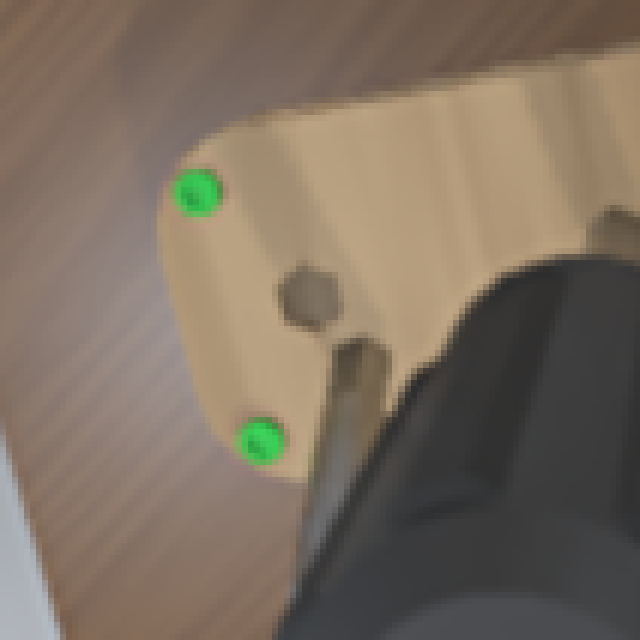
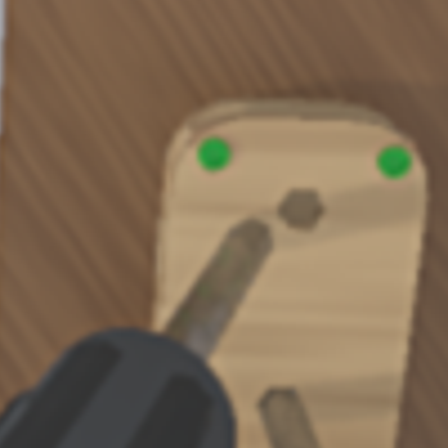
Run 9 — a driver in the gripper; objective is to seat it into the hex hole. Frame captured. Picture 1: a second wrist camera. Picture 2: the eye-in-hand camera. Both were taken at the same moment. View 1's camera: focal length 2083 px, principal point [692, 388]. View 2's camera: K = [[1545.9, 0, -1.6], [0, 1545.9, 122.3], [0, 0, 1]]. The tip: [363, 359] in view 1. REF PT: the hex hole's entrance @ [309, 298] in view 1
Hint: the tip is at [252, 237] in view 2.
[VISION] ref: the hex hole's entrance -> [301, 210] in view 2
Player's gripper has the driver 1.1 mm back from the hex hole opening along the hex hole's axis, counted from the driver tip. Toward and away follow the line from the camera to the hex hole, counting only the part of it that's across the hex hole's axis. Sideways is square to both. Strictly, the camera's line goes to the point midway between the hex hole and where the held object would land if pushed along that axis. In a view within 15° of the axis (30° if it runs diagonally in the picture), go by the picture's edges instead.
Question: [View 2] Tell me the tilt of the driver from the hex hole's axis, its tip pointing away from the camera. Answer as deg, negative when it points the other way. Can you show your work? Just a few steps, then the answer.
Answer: Tip at [252, 237]
50 mm back along its center line: [168, 372]
If it were straight, that would be at [322, 394]
The difference has a component of 71.4 px closer to the camera
At about 7.97 px/mm, that's 71.4 / 7.97 = 9.0 mm
Its back end leans asin(9.0 / 50) = 10° that way, so its tip points farther from the camera
Answer: 10

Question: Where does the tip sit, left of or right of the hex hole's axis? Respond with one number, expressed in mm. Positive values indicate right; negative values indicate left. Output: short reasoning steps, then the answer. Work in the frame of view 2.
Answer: Tip at [252, 237], hex hole at [301, 210]
Gap along the axis ≈ 1.1 mm
Pushed straight in, it lands at [251, 234]
Its miss has a component of 55.2 px left
Scale that way ≈ 6.97 px/mm
Offset = 55.2 / 6.97 = 7.9 mm
Answer: -7.9

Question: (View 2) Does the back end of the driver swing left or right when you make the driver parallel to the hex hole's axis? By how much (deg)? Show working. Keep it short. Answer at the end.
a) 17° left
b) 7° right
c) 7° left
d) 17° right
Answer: Tip at [252, 237]
50 mm back along its center line: [168, 372]
If it were straight, that would be at [322, 394]
The difference has a component of 128.6 px left
At about 8.76 px/mm, that's 128.6 / 8.76 = 14.7 mm
Its back end leans asin(14.7 / 50) = 17° that way, so its tip points right
Answer: d

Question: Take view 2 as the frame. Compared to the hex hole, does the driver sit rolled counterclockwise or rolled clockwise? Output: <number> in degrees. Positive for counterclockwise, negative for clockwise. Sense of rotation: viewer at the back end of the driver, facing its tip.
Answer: -20
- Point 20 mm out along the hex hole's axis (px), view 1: [268, 350]
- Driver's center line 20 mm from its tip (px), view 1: [344, 484]
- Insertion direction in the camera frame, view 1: [0.01, -0.27, 0.96]
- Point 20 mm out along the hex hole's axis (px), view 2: [329, 261]
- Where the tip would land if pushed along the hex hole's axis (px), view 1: [365, 356]

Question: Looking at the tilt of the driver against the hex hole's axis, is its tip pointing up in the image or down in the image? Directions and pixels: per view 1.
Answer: Up

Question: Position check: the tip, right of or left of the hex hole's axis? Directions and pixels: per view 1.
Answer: Right

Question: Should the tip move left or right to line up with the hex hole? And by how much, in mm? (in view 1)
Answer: Left, 5.2 mm
